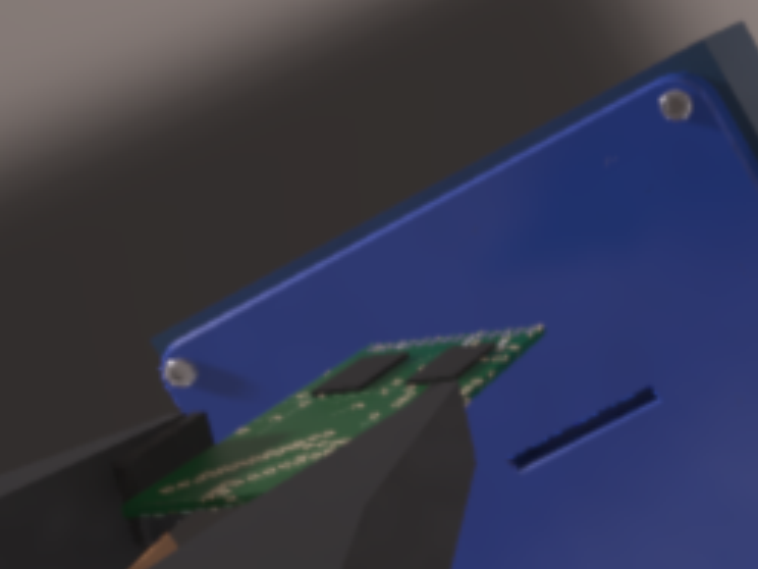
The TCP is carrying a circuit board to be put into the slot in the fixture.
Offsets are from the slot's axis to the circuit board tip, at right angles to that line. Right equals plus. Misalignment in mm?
-12.5 mm
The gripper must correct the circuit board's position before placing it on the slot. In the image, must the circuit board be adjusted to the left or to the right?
To the right
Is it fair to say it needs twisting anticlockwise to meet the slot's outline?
Yes
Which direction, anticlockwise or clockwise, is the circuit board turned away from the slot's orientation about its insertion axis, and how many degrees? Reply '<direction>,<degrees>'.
clockwise,21
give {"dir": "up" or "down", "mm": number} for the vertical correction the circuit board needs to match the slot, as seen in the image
{"dir": "down", "mm": 25.7}
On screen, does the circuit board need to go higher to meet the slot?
No
